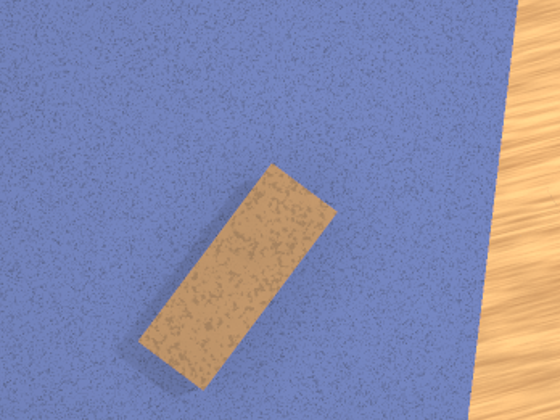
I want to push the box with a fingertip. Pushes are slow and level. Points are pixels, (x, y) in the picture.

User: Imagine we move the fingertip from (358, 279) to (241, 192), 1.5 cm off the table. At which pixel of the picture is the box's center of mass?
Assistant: (239, 276)

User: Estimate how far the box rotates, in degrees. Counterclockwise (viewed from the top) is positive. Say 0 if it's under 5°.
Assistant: 47
